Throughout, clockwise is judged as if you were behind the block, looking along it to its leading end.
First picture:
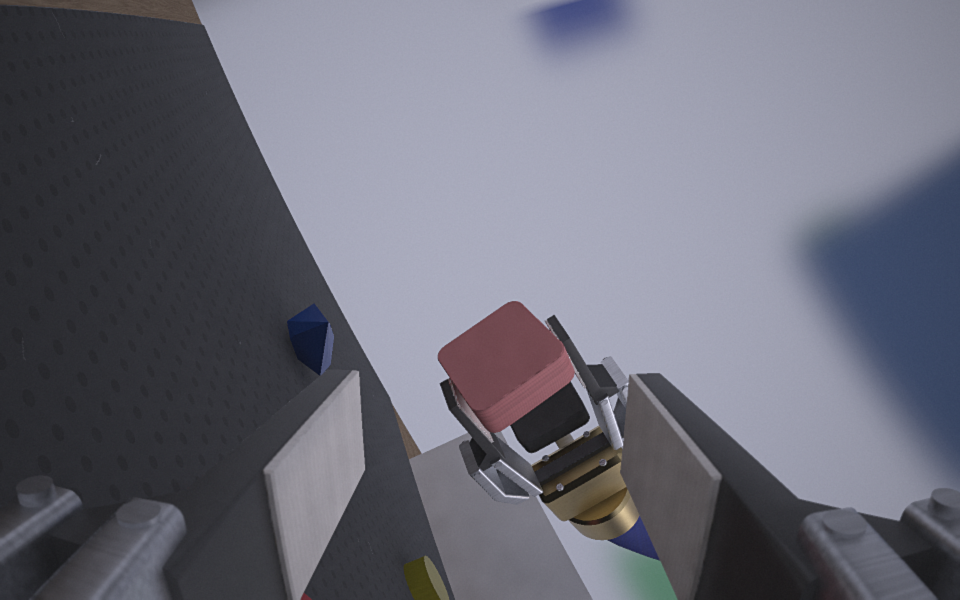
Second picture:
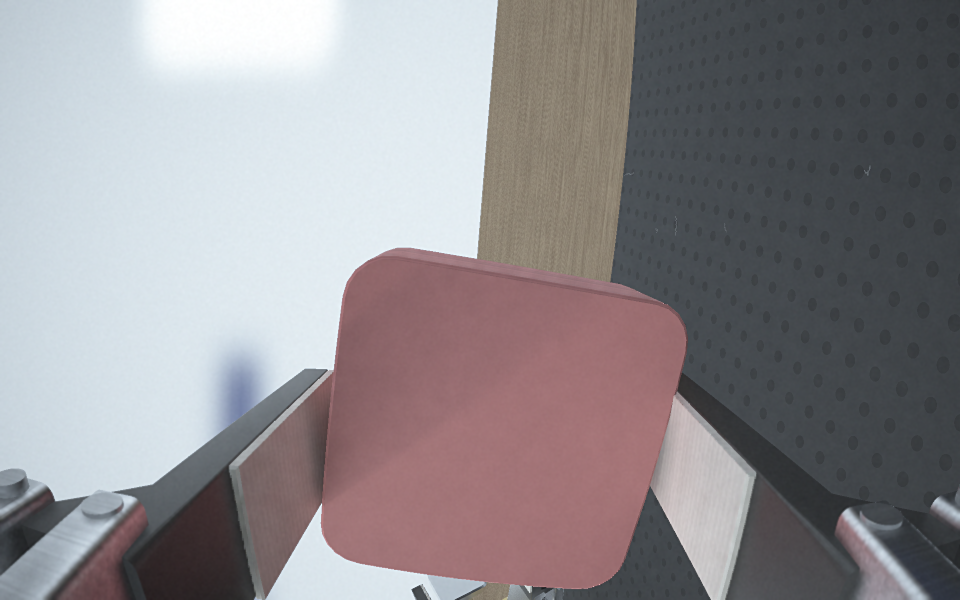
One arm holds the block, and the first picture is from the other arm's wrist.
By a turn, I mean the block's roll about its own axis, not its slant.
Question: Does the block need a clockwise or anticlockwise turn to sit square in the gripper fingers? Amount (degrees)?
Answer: Anticlockwise, 9.6°

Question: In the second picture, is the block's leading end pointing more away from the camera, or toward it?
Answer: Away

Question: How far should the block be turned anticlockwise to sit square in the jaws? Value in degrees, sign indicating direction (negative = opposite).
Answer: 9.6
